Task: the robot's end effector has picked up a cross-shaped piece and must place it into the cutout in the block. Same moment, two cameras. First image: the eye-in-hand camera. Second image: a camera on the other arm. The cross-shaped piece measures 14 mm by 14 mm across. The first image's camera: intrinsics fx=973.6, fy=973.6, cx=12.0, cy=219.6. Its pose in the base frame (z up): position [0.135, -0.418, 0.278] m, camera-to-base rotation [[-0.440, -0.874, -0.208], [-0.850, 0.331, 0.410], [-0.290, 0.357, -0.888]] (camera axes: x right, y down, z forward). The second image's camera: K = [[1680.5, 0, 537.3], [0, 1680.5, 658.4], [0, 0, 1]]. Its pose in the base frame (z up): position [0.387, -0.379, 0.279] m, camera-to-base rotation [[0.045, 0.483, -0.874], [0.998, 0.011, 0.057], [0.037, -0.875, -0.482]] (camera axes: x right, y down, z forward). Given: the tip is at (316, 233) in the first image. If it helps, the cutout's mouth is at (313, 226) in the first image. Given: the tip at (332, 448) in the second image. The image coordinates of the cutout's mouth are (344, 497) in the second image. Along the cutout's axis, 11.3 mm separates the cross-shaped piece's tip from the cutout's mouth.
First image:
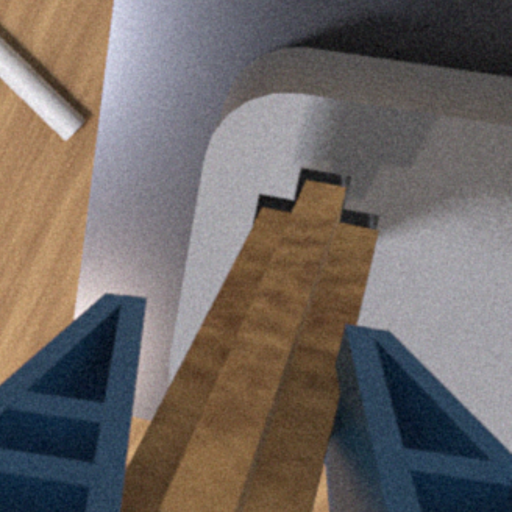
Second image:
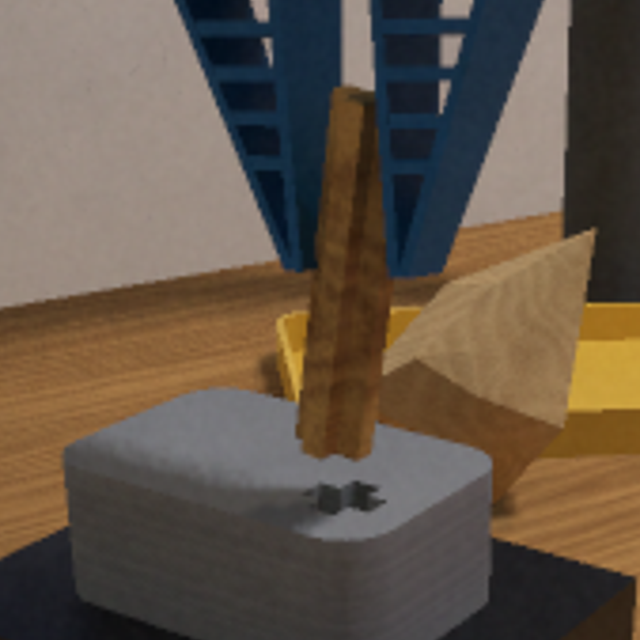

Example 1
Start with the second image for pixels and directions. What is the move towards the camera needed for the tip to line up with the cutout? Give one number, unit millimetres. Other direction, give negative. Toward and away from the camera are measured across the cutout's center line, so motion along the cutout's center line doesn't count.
-2.8
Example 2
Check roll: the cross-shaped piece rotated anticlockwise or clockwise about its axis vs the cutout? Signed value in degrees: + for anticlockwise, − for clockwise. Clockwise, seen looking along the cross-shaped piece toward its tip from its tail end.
+1.9
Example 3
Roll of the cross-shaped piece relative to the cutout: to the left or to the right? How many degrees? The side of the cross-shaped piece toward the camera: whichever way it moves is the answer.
1.9 degrees right
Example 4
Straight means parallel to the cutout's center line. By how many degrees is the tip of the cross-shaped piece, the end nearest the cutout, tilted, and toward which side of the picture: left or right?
7.5° to the left
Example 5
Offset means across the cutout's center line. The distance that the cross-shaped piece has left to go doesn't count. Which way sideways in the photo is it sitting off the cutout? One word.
left
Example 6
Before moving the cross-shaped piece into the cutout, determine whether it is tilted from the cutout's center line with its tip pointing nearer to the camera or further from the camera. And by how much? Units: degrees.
1.4 degrees further
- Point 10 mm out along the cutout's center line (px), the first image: (312, 255)
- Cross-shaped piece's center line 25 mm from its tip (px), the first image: (281, 329)
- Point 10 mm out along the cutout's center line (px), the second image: (343, 448)
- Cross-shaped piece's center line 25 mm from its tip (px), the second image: (348, 320)
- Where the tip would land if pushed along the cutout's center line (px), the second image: (334, 503)
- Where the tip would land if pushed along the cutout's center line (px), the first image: (317, 203)
